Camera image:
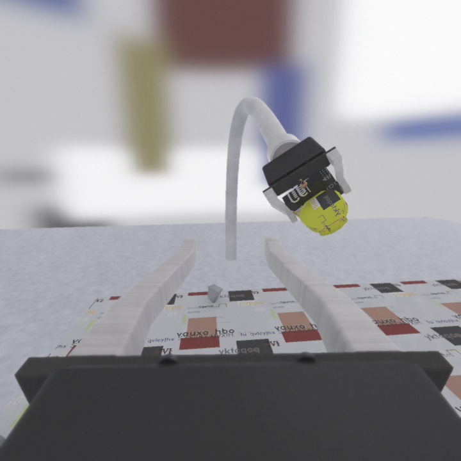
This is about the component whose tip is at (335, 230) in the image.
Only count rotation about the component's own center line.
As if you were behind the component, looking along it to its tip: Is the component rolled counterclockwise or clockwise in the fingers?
Clockwise
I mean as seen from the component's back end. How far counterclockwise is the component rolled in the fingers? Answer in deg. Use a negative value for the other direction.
-7
